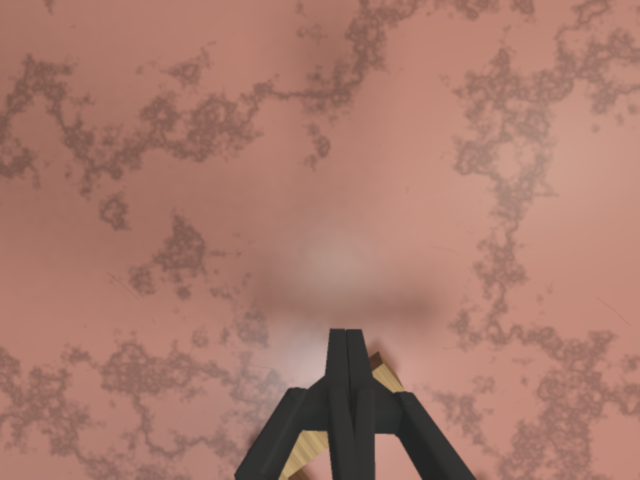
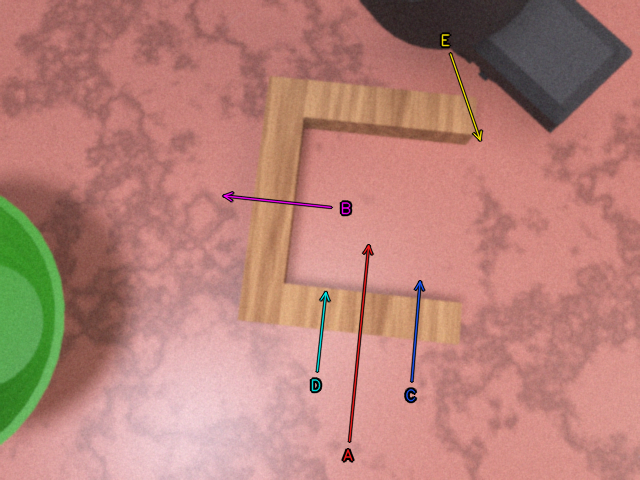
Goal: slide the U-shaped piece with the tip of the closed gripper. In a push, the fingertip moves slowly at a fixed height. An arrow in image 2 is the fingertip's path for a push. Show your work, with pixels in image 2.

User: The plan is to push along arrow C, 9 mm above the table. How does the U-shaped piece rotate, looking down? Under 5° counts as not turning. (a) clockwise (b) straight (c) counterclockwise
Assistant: Center of mass: [335, 206]
Path: [411, 381] to [420, 281]
Looking along the push, its line passes 42 mm right of the center of mass.
Pushing on the right turns it counterclockwise.
Answer: c
